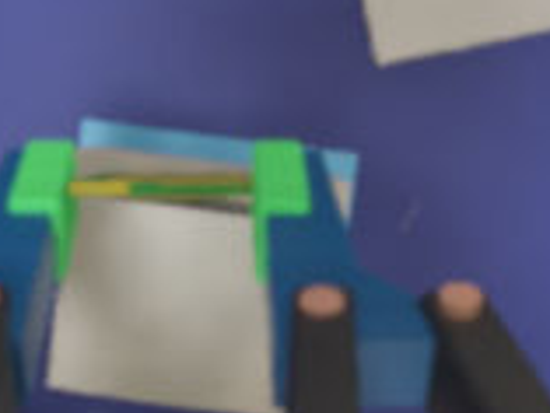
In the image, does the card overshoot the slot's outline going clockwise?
No.
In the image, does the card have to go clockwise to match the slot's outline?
Yes.
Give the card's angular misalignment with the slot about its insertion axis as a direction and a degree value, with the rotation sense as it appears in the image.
anticlockwise 7 deg
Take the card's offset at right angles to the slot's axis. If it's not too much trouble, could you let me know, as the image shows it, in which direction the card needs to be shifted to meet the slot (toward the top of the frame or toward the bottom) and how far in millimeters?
Toward the bottom of the frame, 3.5 mm
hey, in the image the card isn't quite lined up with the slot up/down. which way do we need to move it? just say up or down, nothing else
down
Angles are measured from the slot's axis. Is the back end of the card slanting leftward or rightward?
It slants leftward.
